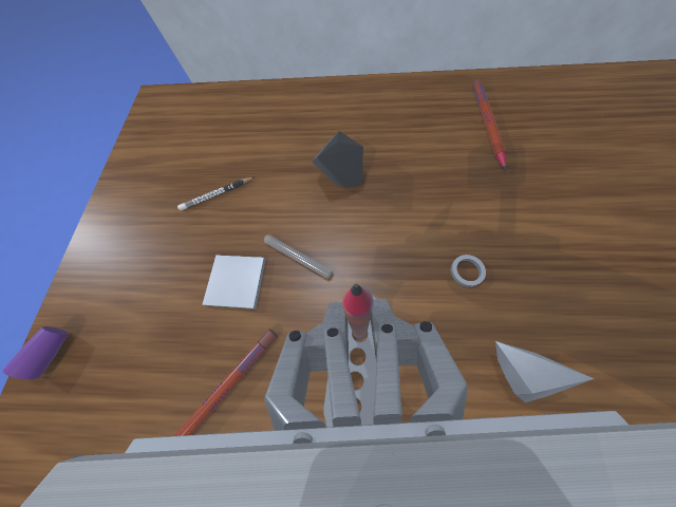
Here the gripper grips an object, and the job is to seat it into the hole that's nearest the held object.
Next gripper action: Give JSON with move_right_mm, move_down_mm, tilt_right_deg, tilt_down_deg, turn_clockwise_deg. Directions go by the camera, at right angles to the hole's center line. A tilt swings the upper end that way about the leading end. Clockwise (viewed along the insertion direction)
{"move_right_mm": 0.0, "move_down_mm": 0.2, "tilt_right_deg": 0, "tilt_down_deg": 0, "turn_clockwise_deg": 0}
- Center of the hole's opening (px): (360, 333)
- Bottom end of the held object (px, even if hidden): (359, 331)
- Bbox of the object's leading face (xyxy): [354, 325, 365, 337]
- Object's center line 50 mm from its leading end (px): (359, 325)
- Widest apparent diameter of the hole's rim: 16 px
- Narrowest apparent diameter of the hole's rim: 16 px
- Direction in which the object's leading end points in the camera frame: [0.06, 0.38, 0.92]
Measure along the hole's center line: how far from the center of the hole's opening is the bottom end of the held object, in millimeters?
Hard to tell from nearly end-on: roughly 11 to 36 mm. A side view would settle it.
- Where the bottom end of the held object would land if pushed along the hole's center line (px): (360, 333)
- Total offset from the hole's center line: 0.2 mm
